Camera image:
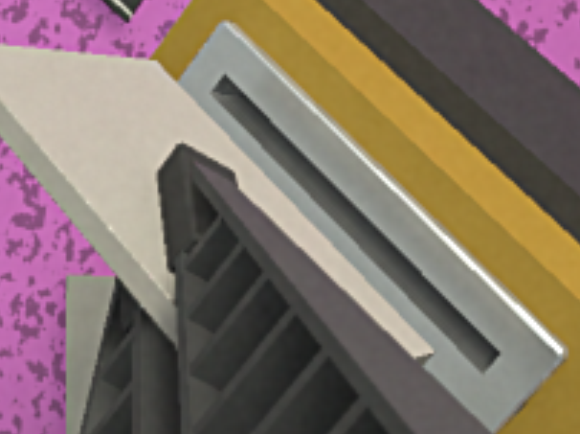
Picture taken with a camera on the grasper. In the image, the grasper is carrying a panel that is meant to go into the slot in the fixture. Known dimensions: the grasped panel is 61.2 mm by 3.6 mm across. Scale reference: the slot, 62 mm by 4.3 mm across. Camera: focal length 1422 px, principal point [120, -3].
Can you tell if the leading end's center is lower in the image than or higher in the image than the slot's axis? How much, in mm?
Higher, 1.9 mm
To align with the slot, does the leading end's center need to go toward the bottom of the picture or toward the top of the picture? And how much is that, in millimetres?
Down, 1.9 mm
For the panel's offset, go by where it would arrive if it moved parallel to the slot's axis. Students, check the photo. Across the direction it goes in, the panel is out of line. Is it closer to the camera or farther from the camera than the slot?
Farther
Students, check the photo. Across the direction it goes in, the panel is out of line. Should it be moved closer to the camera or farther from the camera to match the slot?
Closer
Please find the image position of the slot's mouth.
[344, 213]
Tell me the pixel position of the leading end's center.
[278, 204]
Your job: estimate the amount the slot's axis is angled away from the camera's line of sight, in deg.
27°
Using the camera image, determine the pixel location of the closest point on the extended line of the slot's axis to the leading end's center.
[291, 217]
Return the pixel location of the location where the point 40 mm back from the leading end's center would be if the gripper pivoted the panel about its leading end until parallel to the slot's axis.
[116, 211]
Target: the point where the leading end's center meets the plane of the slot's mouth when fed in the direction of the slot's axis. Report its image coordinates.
[332, 201]
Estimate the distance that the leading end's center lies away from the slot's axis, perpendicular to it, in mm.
2.8 mm
